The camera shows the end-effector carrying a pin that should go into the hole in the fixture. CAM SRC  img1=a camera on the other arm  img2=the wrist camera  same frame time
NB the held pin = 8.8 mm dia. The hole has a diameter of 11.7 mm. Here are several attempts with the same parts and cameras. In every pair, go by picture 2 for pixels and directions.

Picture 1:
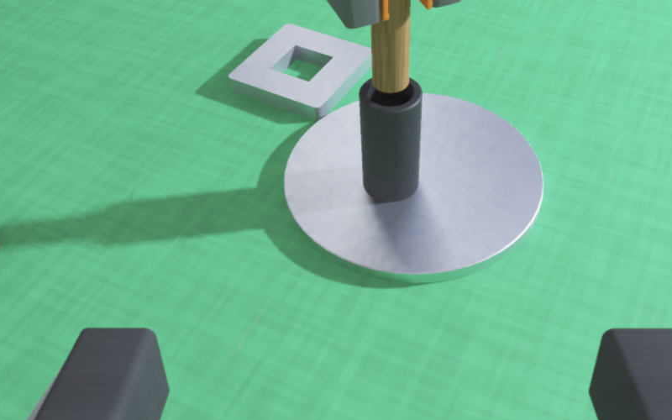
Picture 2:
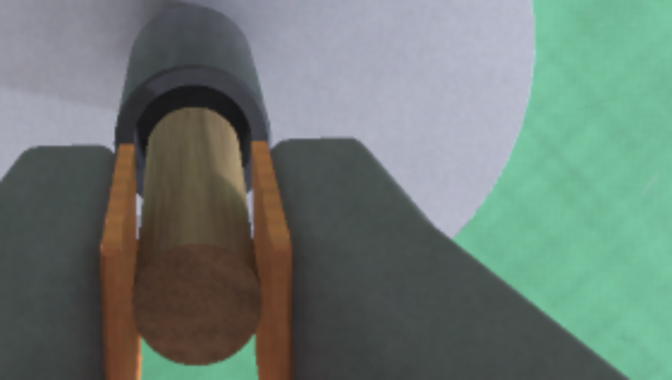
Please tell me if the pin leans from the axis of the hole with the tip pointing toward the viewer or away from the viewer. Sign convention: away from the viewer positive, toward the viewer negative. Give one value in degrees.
0
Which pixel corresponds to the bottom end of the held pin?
(193, 151)
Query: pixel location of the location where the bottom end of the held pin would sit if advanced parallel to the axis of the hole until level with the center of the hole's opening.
(193, 142)
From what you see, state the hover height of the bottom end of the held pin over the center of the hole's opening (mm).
3.0

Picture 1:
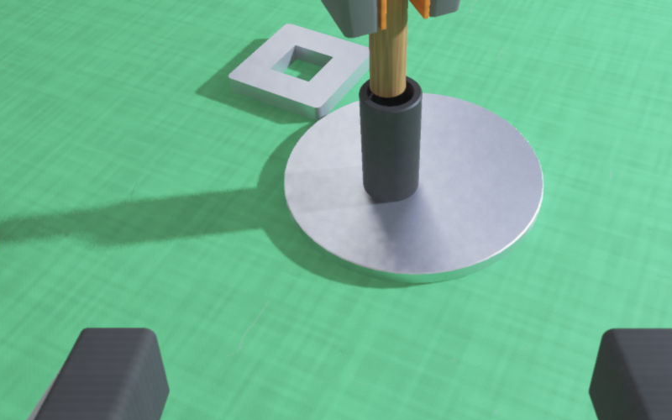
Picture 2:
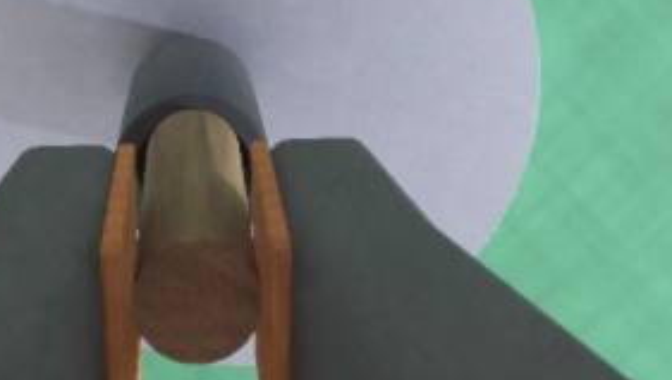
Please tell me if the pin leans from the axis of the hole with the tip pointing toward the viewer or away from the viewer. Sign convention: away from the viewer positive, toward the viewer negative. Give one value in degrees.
-2
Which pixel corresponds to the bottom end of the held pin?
(193, 154)
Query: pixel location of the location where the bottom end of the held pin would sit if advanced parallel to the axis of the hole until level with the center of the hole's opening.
(193, 153)
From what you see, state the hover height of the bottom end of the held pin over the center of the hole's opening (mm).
0.3

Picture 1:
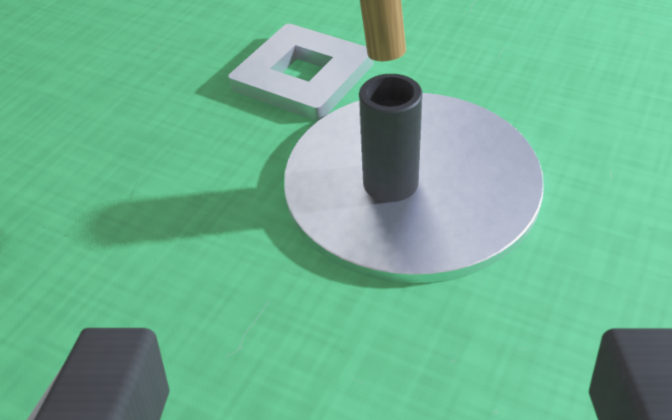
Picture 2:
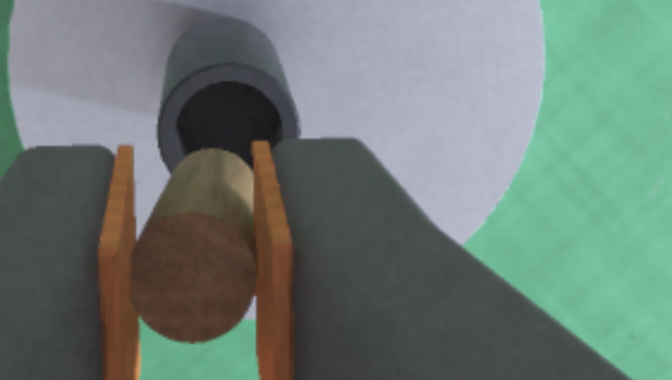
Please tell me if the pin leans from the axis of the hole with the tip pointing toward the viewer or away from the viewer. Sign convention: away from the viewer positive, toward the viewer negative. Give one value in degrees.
9
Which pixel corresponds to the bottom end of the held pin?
(212, 194)
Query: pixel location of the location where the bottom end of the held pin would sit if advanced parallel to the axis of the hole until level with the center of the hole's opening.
(211, 155)
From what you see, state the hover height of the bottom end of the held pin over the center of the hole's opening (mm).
13.2

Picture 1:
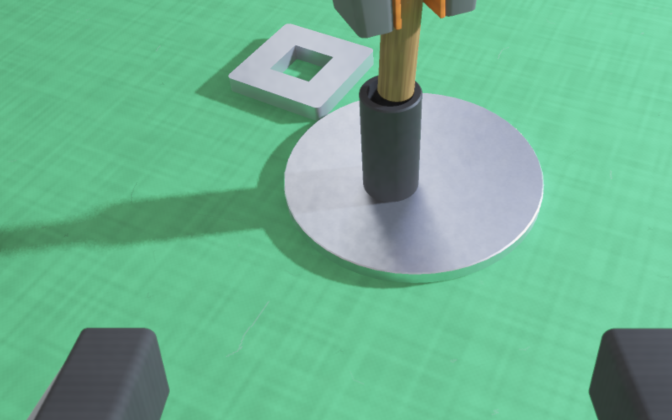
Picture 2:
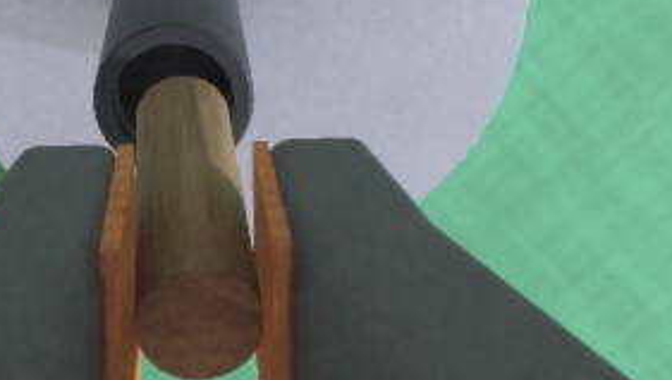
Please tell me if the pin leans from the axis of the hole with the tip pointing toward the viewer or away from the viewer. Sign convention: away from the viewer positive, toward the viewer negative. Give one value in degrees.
-4
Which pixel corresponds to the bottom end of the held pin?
(182, 118)
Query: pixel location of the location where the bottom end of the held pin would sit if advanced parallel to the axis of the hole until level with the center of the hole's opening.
(182, 113)
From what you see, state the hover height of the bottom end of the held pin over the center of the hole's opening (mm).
1.3
